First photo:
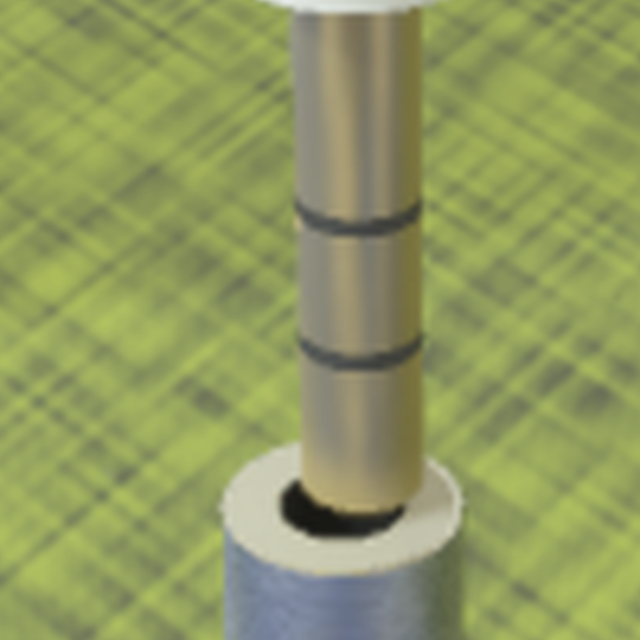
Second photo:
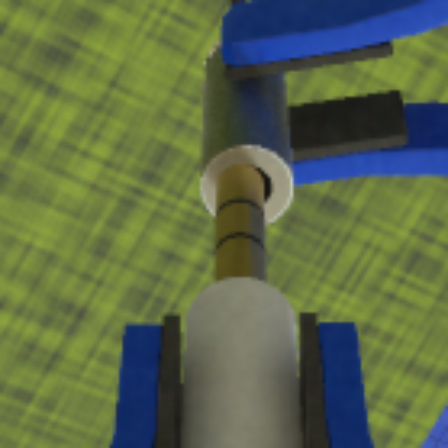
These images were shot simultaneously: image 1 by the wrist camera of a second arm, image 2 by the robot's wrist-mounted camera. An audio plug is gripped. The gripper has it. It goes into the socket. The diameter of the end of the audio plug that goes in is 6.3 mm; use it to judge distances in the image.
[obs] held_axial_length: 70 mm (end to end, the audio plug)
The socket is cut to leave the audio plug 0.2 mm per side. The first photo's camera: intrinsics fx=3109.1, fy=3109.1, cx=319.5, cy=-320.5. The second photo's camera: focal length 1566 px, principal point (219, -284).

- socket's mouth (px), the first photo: (342, 504)
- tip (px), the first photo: (363, 492)
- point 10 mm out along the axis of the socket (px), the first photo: (339, 333)
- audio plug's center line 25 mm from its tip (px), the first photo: (356, 52)
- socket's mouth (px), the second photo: (247, 187)
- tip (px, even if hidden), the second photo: (239, 181)
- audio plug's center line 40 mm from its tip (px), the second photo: (241, 384)
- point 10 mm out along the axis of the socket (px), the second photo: (248, 230)
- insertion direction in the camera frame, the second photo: [0.01, -0.26, 0.97]
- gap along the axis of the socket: 0.2 mm
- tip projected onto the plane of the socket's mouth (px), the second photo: (239, 181)
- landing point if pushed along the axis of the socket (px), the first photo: (363, 495)

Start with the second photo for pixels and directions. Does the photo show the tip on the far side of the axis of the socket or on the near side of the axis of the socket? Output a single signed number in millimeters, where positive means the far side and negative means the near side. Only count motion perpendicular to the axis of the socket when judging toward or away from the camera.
-1.0

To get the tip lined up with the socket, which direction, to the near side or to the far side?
far side

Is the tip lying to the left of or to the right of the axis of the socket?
left

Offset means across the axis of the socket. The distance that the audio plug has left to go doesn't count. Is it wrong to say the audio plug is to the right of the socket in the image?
Yes
